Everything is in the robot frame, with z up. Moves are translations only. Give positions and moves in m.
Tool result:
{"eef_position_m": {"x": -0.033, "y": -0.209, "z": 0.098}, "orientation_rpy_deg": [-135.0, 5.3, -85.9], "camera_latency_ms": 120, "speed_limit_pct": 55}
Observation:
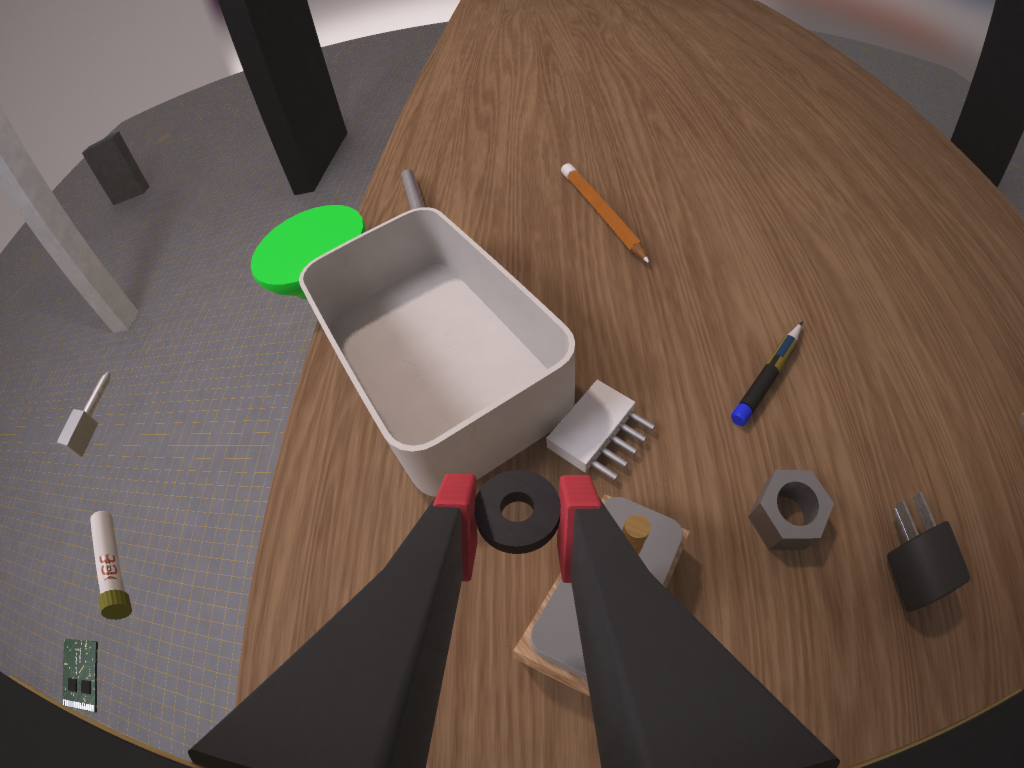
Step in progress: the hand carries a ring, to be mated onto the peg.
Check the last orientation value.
[-135.0, 5.3, -85.9]
